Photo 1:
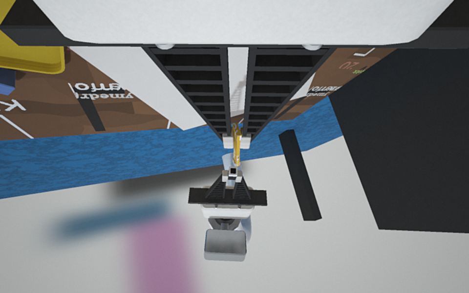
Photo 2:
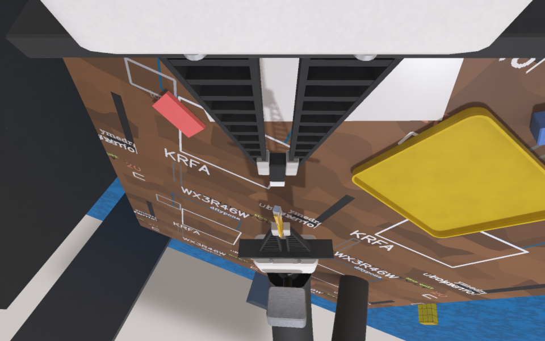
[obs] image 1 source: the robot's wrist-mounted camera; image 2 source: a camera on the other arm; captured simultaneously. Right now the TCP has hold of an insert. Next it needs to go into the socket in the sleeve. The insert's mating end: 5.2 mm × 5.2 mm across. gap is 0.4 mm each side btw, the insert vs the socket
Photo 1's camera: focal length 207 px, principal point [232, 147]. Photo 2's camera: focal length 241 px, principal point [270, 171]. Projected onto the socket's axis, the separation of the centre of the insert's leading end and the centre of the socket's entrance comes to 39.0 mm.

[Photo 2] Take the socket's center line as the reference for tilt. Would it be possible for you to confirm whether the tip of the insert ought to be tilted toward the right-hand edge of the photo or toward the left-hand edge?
It ought to be tilted toward the right-hand edge.
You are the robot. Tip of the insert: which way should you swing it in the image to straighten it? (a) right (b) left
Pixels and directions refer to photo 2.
a
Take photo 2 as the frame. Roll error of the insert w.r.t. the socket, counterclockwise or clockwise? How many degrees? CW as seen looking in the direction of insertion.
Unclear from this view: somewhere between 9 degrees counterclockwise and 41 degrees counterclockwise. A closer look or another angle would help.
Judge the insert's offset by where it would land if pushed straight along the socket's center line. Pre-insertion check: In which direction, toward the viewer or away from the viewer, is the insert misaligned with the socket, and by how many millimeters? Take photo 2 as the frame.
Toward the viewer, 3.8 mm
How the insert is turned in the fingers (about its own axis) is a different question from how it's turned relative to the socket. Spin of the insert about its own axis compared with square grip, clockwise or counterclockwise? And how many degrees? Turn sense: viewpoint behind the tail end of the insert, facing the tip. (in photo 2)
Can't tell exactly from this view: probably between 2 degrees counterclockwise and 34 degrees counterclockwise. A closer look or another angle would help.
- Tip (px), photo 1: [236, 163]
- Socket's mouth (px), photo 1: [233, 170]
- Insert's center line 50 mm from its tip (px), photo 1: [236, 139]
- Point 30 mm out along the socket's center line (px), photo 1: [235, 162]
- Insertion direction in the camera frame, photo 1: [-0.07, 0.37, 0.93]
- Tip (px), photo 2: [276, 208]
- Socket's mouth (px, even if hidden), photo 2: [277, 180]
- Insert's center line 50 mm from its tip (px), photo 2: [280, 228]
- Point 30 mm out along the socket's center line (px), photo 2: [277, 199]
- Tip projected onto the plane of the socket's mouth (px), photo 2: [277, 185]
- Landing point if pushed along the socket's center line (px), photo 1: [233, 174]
